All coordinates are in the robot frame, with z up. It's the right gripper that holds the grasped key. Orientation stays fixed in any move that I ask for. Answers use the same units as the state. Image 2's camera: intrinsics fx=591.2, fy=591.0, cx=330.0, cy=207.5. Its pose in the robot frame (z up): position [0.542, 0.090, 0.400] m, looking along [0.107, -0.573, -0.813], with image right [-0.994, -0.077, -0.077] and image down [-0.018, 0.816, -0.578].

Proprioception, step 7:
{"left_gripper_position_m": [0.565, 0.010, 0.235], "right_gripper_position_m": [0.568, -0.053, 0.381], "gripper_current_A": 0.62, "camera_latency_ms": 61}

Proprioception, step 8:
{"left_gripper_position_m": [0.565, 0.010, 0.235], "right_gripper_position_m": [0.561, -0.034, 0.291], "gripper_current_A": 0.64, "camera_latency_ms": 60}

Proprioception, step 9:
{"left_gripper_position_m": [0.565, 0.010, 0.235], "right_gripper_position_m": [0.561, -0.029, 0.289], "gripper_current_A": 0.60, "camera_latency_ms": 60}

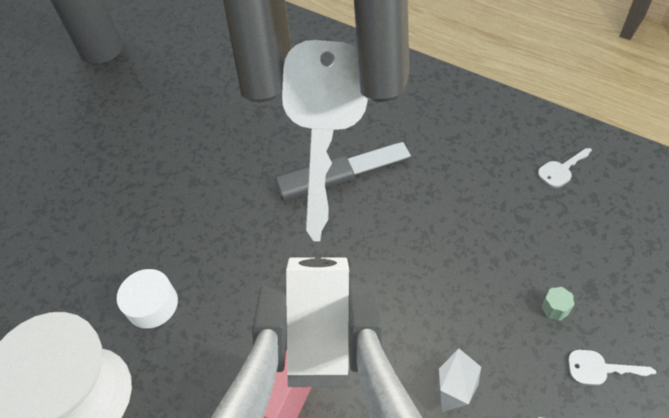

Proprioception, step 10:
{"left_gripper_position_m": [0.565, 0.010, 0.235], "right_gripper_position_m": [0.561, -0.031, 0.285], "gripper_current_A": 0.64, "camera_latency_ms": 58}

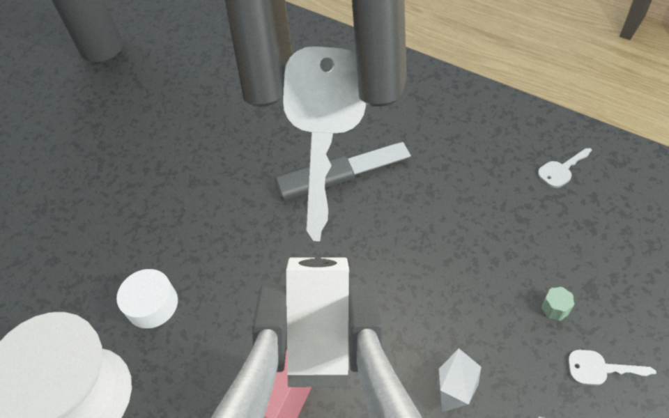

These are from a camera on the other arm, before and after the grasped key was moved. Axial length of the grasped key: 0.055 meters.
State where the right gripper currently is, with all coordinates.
[0.561, -0.031, 0.285]
